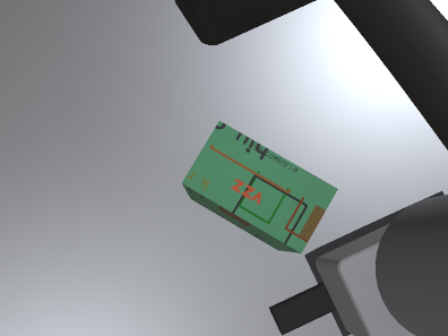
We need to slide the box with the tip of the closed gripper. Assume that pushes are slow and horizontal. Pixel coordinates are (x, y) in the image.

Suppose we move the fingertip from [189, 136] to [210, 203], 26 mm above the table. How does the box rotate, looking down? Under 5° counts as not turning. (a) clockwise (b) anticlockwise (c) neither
b
